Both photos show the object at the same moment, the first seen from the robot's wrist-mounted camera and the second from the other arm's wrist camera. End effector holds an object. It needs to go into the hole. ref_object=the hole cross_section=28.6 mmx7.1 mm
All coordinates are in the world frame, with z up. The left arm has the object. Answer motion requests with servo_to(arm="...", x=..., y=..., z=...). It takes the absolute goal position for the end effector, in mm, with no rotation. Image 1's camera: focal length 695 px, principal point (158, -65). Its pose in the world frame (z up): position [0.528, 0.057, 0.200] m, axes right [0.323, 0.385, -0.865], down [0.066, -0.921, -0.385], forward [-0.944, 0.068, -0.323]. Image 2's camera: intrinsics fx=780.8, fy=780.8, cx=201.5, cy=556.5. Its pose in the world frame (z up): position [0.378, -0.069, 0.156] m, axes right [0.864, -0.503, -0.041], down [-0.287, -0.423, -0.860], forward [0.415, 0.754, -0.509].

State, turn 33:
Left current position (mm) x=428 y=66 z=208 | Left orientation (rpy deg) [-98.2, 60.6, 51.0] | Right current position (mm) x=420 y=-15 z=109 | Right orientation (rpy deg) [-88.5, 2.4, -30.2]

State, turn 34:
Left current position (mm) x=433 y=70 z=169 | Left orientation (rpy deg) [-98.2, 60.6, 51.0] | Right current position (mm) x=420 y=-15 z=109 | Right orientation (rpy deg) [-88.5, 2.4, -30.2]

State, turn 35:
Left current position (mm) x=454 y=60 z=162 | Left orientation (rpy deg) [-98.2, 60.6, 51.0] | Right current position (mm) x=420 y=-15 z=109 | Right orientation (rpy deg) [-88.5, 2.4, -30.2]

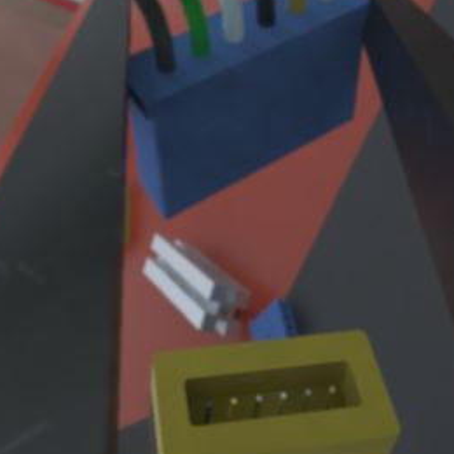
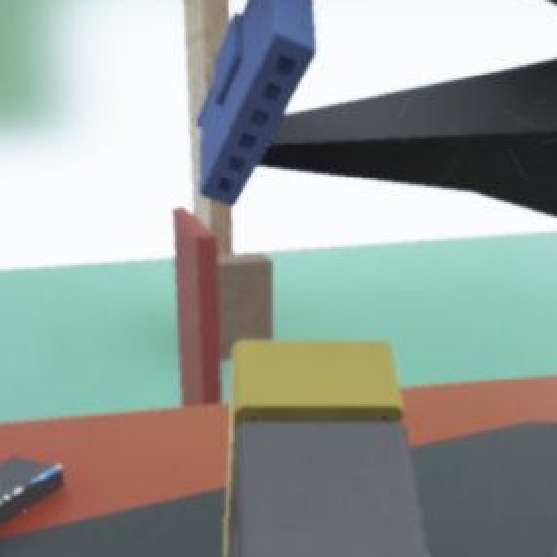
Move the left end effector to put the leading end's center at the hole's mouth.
servo_to(arm="left", x=433, y=20, z=128)
